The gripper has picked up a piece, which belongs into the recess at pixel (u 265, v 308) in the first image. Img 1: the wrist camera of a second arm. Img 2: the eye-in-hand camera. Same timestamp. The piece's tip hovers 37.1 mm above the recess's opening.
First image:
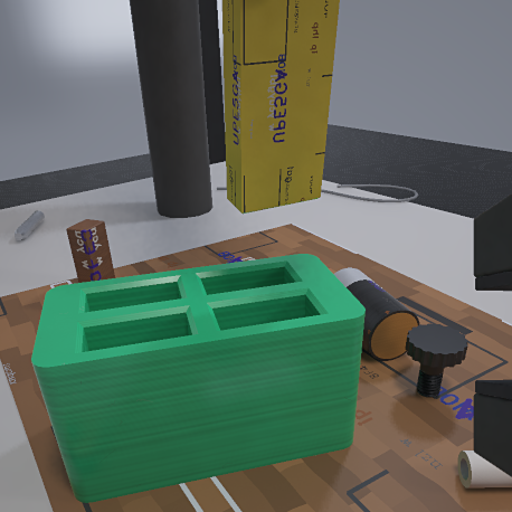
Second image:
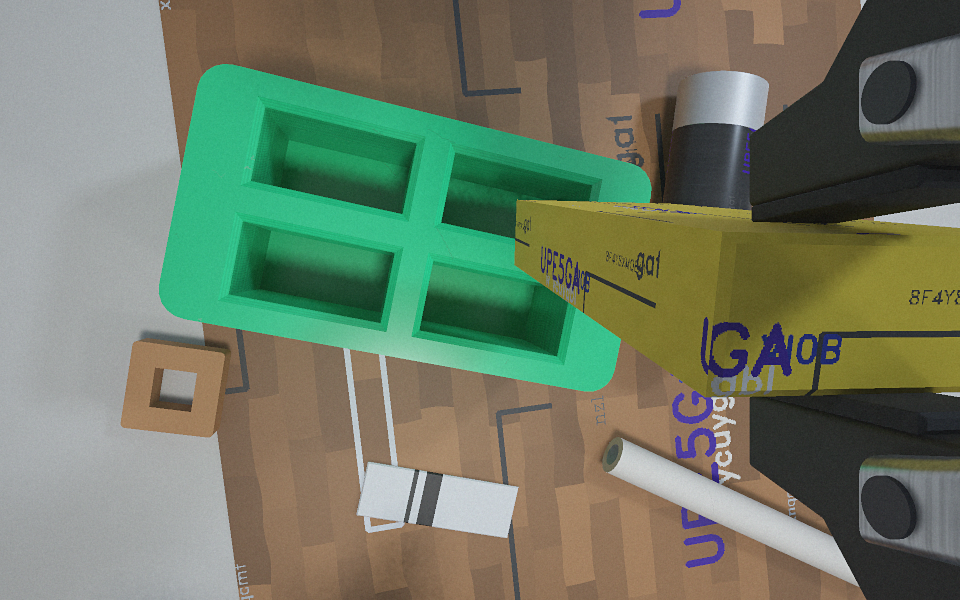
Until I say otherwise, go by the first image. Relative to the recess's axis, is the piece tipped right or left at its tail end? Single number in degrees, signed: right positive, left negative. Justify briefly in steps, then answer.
Tip at x=273, y=200
50 mm back along its center line: x=278, y=64
If it were straight, that would be at x=272, y=62
The difference has a component of 6.4 px right
At about 2.83 px/mm, that's 6.4 / 2.83 = 2.3 mm
Its tail end leans asin(2.3 / 50) = 3° that way, so its tip points left
Final answer: 3
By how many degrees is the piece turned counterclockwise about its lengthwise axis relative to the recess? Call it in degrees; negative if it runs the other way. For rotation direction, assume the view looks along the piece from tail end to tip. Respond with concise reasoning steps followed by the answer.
Across its tip, its midline runs from x=236, y=207 to x=309, y=192
Matched to the recess, that would run from x=233, y=204 to x=312, y=196
So it's rolled about 11° counterclockwise
Final answer: 11
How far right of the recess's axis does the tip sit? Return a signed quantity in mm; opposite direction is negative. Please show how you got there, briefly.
Tip at x=273, y=200, recess at x=265, y=308
Gap along the axis ≈ 37.1 mm
Pushed straight in, it lands at x=274, y=281
Its miss has a component of 9.6 px right
Scale that way ≈ 2.34 px/mm
Offset = 9.6 / 2.34 = 4.1 mm
Final answer: 4.1
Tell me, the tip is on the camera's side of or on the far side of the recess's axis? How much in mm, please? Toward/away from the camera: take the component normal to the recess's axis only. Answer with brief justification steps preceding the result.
Tip at x=273, y=200, recess at x=265, y=308
Gap along the axis ≈ 37.1 mm
Pushed straight in, it lands at x=274, y=281
Its miss has a component of 25.8 px away from the camera
Scale that way ≈ 1.06 px/mm
Offset = 25.8 / 1.06 = 24.3 mm
Final answer: Far side, 24.3 mm
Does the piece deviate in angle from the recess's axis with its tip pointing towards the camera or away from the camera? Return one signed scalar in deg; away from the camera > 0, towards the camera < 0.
8
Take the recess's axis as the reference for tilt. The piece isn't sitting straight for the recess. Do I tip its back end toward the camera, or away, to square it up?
Away
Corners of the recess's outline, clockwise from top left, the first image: x=211, y=304, x=305, y=290, x=322, y=312, x=220, y=327
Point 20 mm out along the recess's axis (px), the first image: x=264, y=262
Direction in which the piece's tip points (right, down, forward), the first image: [-0.01, 0.77, 0.63]
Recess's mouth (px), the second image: x=497, y=310
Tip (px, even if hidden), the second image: x=591, y=233
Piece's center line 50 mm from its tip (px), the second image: x=696, y=261
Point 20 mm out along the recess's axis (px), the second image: x=512, y=315
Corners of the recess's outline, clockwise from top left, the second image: x=433, y=260, x=572, y=289, x=559, y=357, x=419, y=331
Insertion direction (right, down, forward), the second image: [-0.16, -0.05, 0.99]
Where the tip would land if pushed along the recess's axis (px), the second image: x=548, y=240
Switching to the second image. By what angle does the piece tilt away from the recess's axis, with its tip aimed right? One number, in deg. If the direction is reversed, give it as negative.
1
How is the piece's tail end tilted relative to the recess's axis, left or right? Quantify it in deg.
Left, 1 degree
